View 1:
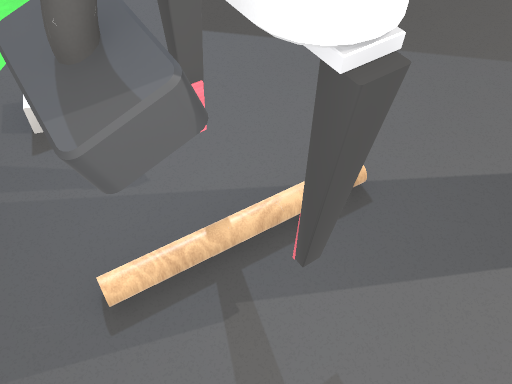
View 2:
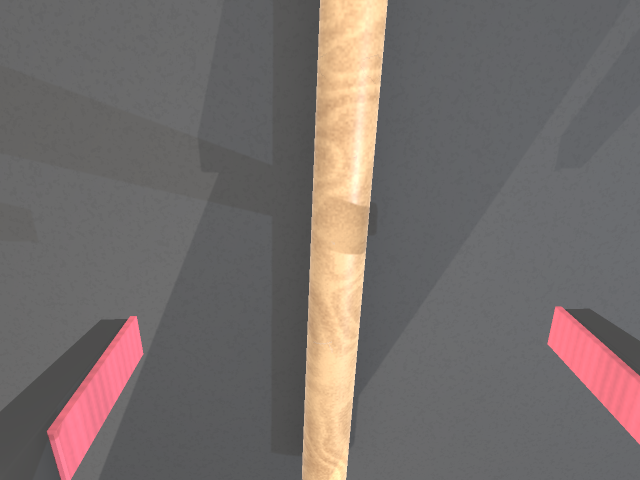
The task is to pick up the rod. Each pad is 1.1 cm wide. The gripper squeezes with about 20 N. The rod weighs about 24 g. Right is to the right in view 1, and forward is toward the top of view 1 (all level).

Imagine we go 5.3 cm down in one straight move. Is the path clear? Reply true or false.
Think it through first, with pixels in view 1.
Path of the gripper's tip: (244, 186) to (243, 241)
Height above the table: 4.3 cm to -1.0 cm
After 4.5 cm, a finger hits the table at (195, 183).
Answer: false
